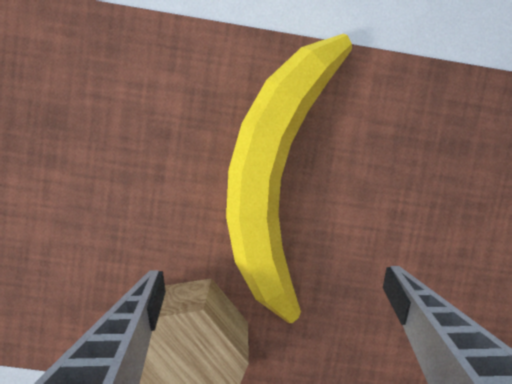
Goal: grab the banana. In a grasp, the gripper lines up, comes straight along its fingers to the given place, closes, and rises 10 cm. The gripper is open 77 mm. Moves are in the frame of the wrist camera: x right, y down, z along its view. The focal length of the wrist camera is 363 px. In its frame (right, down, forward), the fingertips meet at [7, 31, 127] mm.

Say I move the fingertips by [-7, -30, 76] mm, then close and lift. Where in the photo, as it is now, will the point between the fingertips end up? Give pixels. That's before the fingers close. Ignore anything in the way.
[255, 192]

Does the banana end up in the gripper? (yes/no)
yes
